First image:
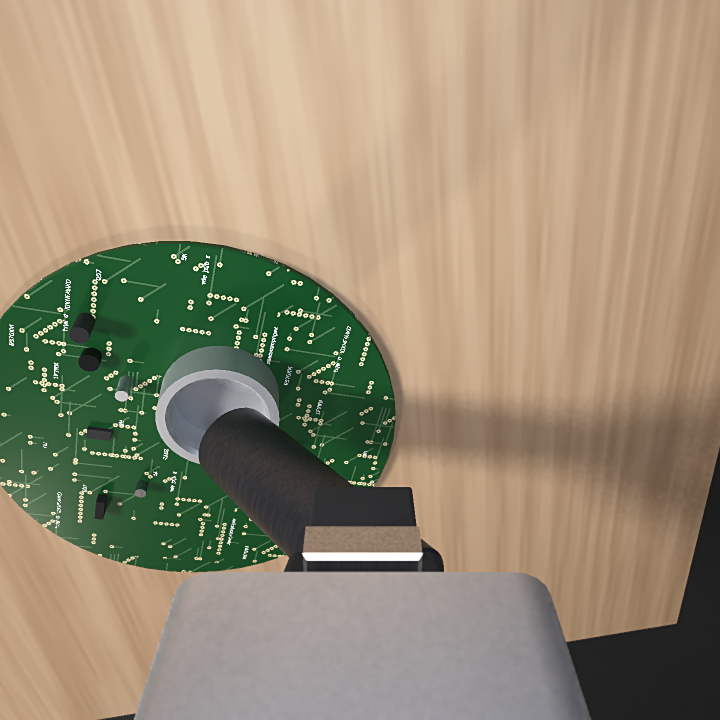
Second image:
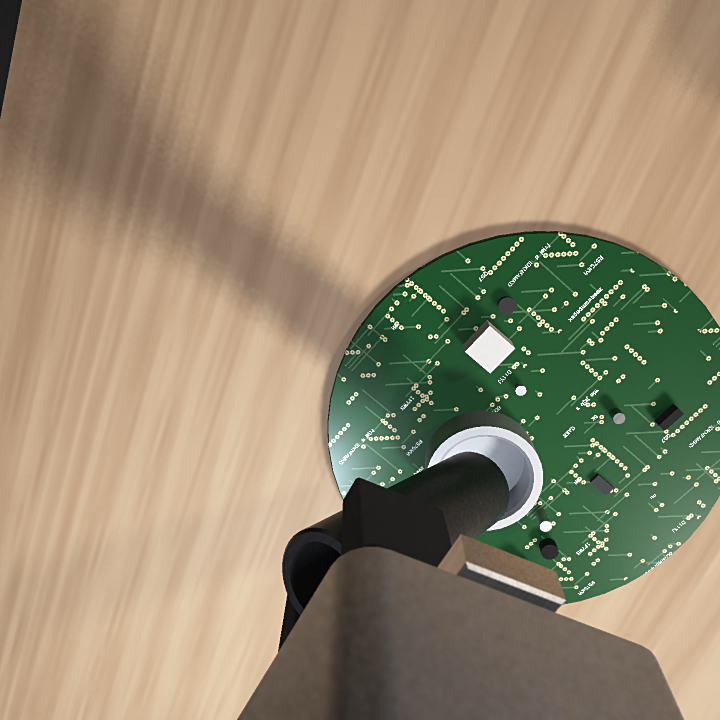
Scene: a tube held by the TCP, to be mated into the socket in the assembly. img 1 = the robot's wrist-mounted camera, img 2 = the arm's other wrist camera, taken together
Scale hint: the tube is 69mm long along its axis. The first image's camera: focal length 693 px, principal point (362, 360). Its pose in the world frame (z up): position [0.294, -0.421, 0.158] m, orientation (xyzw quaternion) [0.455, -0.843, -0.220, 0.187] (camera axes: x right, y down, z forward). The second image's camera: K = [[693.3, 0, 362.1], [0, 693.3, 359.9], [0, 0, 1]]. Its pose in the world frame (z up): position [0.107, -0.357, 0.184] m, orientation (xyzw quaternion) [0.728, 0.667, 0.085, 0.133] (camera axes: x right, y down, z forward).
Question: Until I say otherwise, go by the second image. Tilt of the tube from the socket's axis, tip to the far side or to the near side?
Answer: far side

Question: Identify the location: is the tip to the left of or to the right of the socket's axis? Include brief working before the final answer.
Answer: Tip at (472, 489), socket at (484, 479)
Gap along the axis ≈ 10.7 mm
Pushed straight in, it lands at (469, 471)
Its miss has a component of 13.0 px left
Scale that way ≈ 3.48 px/mm
Offset = 13.0 / 3.48 = 3.7 mm
Answer: left

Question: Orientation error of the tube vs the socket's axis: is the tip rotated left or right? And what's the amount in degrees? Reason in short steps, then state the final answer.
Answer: Tip at (472, 489)
10 mm back along its center line: (456, 499)
If it were straight, that would be at (476, 508)
The difference has a component of 17.7 px left
At about 3.84 px/mm, that's 17.7 / 3.84 = 4.6 mm
Its back end leans asin(4.6 / 10) = 27° that way, so its tip points right
Answer: 27° right

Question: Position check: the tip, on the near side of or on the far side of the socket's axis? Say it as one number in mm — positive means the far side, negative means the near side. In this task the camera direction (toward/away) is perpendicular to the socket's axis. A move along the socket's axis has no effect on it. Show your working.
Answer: The second image: tip at (472, 489), socket at (484, 479)
The first image: tip at (235, 444), socket at (218, 420)
Let g be the gap along the axis, d the offset away from the second image's camera, and s the offset to the right in the second image
s ≈ -3.7 mm
In the second image it looks 1.9 mm out along the axis: 0.47 g + 0.88 d + 0.02 s = 1.9
In the first image it looks 6.1 mm out along the axis: 0.61 g - 0.5 d + 0.61 s = 6.1
Solving: g = 10.8 mm, d = -3.5 mm
Answer: -3.5
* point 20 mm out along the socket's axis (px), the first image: (213, 468)
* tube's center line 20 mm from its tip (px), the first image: (275, 480)
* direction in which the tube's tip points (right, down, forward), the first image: [-0.62, -0.35, 0.70]
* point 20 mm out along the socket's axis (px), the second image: (492, 515)
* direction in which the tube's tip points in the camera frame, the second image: [0.56, -0.11, 0.82]
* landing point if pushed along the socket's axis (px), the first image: (237, 419)
